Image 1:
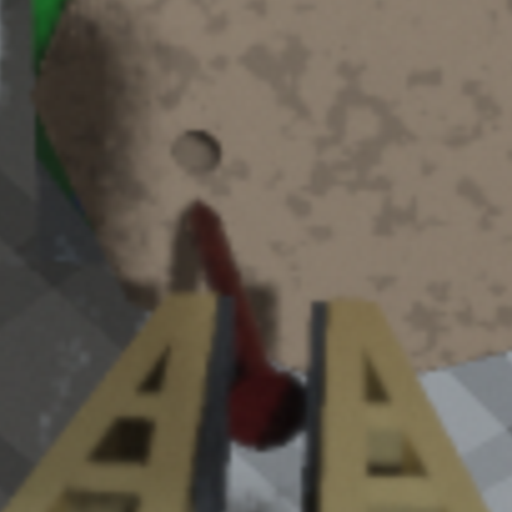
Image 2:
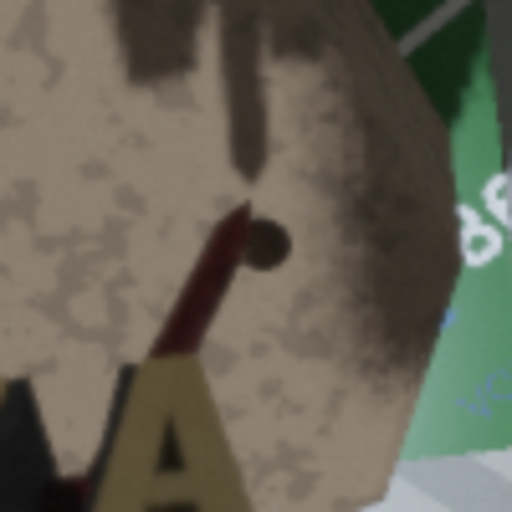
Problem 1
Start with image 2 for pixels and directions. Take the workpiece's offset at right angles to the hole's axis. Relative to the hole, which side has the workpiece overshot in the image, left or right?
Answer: Left

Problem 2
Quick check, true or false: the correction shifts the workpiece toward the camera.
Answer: False

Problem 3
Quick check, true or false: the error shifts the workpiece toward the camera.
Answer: True

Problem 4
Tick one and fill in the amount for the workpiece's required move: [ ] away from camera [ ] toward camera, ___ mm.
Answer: Away from camera, 4.7 mm

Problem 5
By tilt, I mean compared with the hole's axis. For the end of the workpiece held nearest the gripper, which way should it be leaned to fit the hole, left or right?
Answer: right

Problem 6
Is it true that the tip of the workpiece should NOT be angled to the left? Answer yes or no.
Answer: no

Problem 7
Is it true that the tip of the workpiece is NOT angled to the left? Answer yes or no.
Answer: yes

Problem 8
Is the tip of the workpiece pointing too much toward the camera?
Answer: Yes
